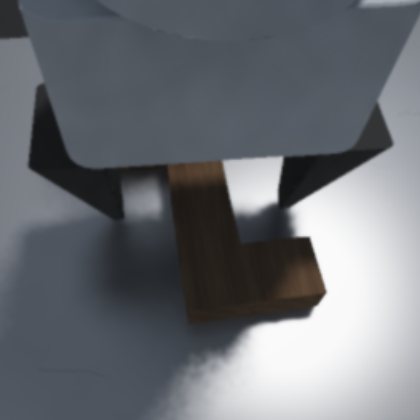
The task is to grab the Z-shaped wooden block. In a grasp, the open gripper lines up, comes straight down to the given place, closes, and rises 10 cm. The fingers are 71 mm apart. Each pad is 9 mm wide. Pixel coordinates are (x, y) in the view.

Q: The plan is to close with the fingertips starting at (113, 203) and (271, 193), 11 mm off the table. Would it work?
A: Yes
